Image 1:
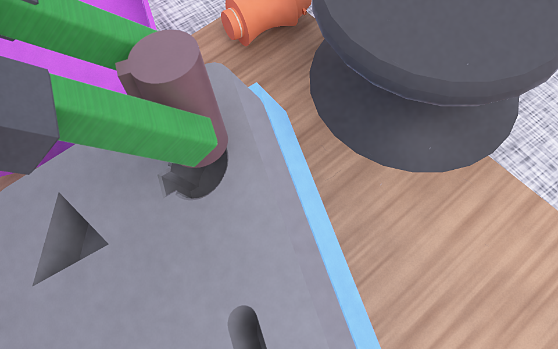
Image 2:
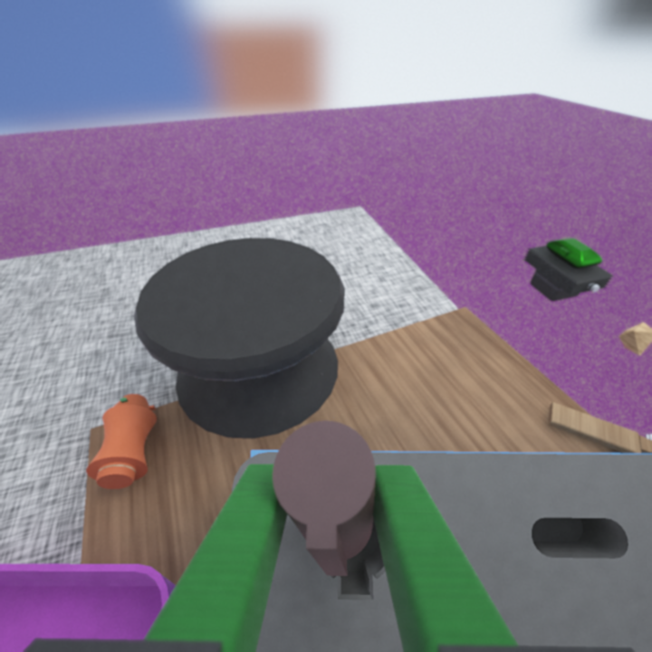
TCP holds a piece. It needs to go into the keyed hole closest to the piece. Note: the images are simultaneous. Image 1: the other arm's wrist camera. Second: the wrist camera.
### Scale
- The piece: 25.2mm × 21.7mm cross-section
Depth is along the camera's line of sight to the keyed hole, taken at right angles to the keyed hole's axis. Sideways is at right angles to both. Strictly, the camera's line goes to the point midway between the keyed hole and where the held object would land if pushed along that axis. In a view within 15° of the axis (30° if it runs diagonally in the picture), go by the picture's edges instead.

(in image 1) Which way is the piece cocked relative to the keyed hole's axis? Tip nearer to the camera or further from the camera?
Further
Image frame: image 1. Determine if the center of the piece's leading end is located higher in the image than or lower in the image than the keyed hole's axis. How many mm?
Higher, 7.3 mm
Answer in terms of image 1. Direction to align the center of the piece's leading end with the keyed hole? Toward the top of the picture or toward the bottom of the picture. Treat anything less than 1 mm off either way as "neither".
Down
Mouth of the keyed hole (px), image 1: x=196, y=165
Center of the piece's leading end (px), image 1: x=198, y=142
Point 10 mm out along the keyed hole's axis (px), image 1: x=181, y=155
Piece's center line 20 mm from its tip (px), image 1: x=184, y=108
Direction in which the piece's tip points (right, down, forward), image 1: [0.12, 0.53, 0.84]
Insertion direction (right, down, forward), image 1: [0.43, 0.32, 0.84]
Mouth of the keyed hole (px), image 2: x=354, y=535
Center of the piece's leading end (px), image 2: x=337, y=518
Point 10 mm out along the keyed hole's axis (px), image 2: x=356, y=543
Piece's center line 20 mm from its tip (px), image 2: x=332, y=500
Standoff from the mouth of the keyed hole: 4.2 mm
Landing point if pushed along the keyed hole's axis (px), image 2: x=337, y=516
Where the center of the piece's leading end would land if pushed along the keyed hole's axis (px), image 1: x=204, y=146
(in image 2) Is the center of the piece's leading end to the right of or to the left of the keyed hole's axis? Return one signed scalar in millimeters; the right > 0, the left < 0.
-5.4
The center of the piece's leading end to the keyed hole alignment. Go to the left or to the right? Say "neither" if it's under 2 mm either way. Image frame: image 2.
Right
